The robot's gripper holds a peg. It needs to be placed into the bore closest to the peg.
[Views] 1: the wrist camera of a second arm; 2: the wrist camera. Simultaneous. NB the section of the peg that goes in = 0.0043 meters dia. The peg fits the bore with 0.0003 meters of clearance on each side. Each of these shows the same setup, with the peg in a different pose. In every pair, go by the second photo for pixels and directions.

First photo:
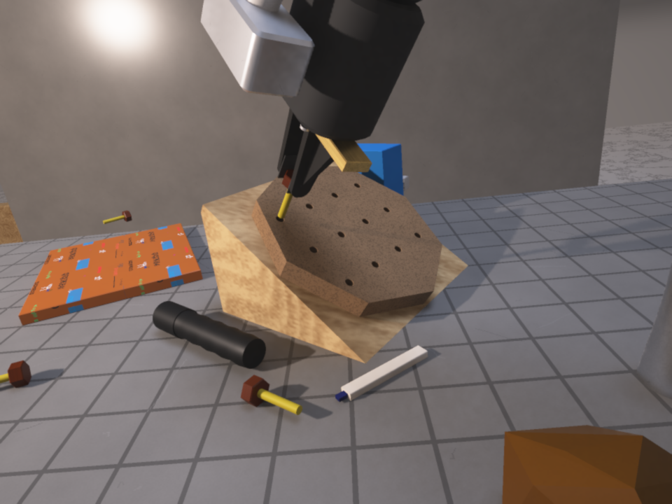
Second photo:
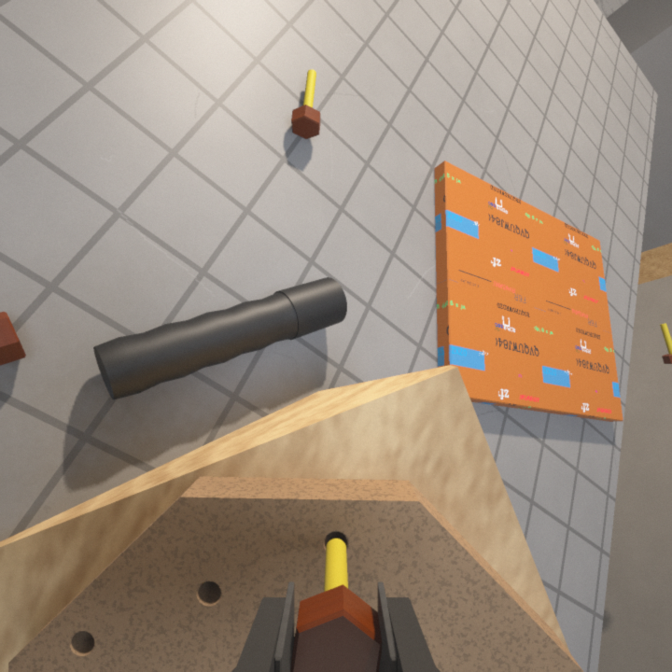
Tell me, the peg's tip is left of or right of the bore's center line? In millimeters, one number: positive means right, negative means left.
0
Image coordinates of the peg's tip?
(336, 548)
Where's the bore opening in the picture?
(336, 543)
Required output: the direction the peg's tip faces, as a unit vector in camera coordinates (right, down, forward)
[0.00, 0.00, 1.00]

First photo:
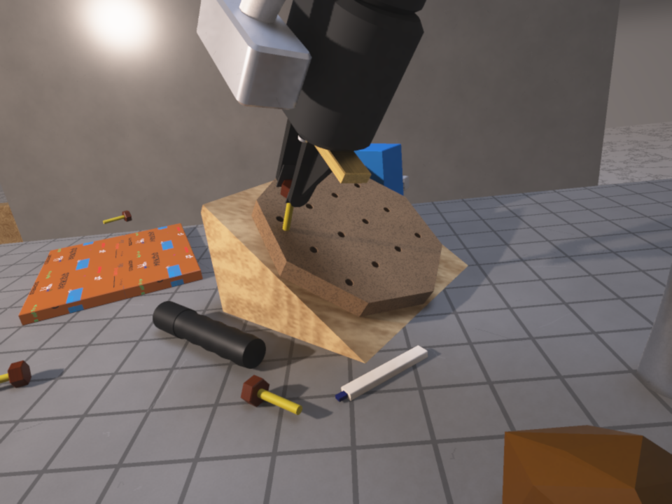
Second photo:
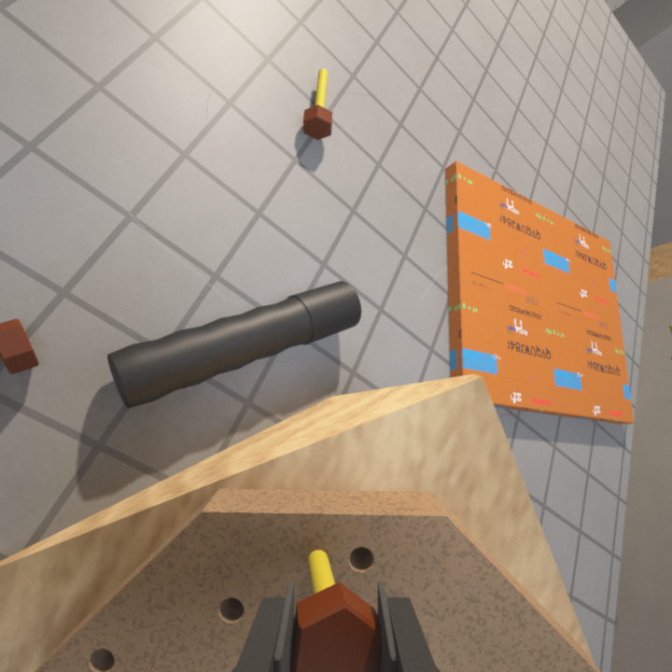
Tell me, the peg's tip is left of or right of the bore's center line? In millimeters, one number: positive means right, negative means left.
-9
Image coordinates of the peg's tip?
(317, 560)
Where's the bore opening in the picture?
(361, 559)
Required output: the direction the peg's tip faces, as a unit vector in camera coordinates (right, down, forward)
[-0.13, 0.09, 0.99]

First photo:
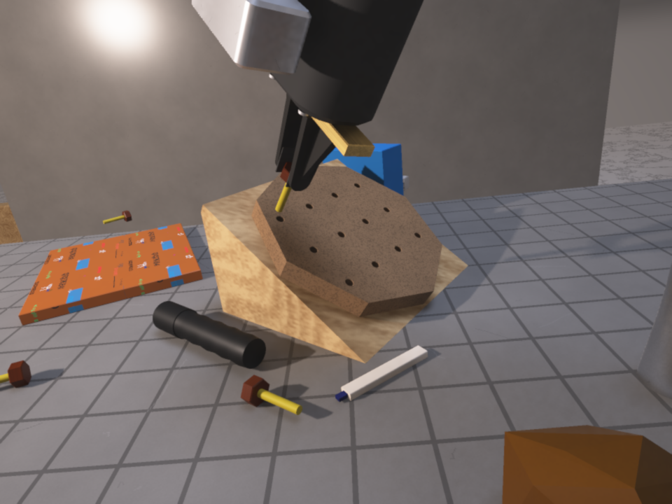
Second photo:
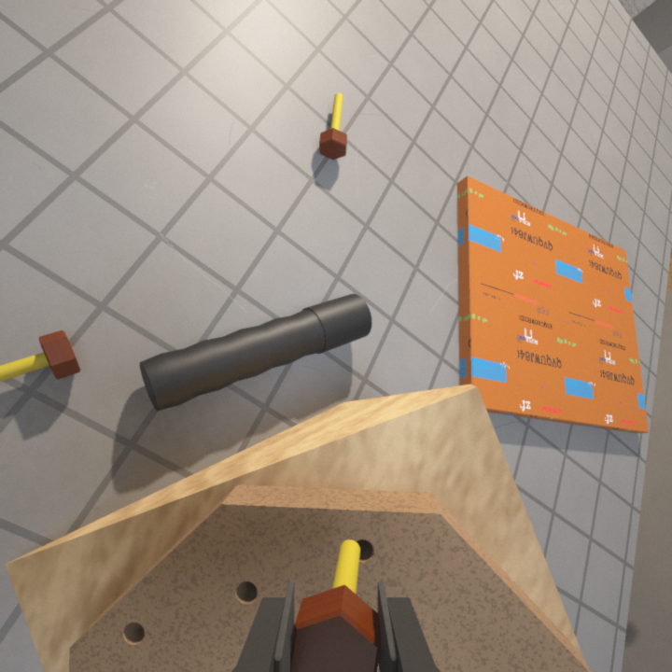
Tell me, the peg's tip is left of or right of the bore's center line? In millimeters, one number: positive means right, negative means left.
-3
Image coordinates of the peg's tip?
(350, 550)
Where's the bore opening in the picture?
(362, 550)
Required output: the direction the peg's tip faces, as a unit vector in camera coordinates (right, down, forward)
[0.11, 0.01, 0.99]
